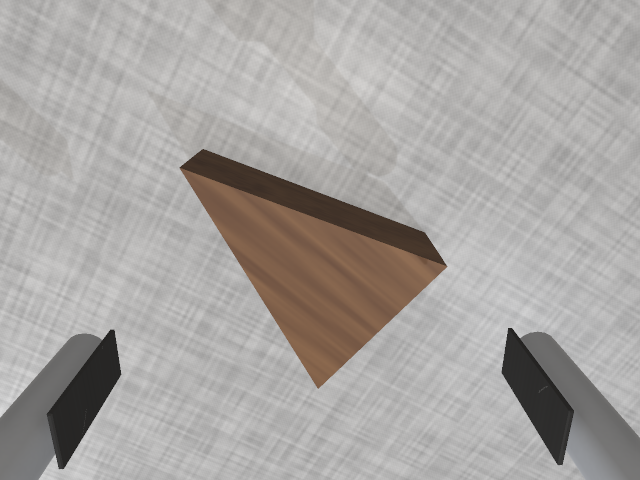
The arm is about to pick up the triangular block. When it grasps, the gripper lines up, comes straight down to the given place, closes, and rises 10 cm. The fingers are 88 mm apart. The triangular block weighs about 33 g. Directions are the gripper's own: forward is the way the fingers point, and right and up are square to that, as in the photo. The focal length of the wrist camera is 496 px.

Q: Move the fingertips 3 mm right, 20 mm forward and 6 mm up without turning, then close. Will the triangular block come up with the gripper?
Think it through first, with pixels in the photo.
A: Open fingertips: (156, 290) and (491, 289)
Their height above the table: 36 mm
Way in: clear.
Between the pads: nothing. They close 7 mm short of it.
Answer: No

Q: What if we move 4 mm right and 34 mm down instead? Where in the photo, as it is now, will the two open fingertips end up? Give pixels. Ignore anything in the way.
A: (152, 469) and (502, 466)

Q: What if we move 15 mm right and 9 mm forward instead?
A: (194, 330) and (551, 329)

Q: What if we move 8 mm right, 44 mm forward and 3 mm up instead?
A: (197, 264) and (480, 264)

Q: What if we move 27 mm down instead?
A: (132, 446) and (490, 443)
